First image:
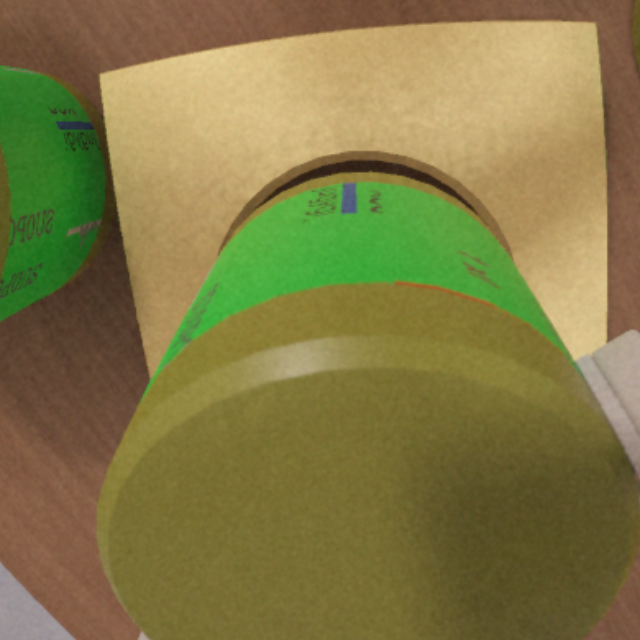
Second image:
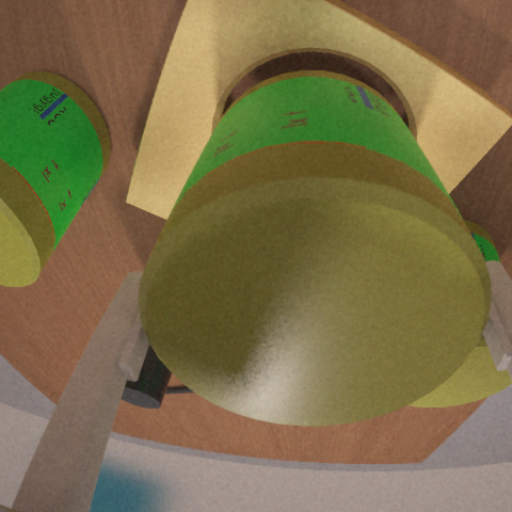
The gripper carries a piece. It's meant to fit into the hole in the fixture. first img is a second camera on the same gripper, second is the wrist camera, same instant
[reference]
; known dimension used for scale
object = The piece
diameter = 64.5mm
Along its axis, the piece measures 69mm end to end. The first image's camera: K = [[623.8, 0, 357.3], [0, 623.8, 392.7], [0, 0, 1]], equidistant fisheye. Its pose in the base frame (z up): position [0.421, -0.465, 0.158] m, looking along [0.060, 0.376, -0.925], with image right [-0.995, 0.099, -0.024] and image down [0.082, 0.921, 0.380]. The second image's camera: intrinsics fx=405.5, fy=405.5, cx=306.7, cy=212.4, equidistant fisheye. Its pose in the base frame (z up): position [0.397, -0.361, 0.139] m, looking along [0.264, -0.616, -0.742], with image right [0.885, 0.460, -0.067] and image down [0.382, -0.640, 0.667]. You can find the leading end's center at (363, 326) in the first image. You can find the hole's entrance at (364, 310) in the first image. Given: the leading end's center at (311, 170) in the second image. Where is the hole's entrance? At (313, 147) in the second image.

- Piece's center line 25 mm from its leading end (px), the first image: (365, 392)
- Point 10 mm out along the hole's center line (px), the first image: (363, 322)
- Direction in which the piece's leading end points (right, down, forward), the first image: [-0.01, -0.54, 0.84]
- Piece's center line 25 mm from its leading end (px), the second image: (312, 213)
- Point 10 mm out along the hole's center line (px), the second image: (311, 163)
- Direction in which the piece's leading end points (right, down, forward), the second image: [-0.01, -0.54, 0.84]
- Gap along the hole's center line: 13.3 mm
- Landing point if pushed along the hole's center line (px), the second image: (313, 147)
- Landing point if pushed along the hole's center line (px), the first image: (364, 309)
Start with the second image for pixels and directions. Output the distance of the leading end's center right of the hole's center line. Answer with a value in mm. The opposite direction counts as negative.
0.0
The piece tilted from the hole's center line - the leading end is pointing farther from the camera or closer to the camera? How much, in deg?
10 deg farther
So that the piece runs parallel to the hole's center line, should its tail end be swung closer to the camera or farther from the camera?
Farther
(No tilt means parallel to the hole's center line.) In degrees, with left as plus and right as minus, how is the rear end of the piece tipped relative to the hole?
-3°
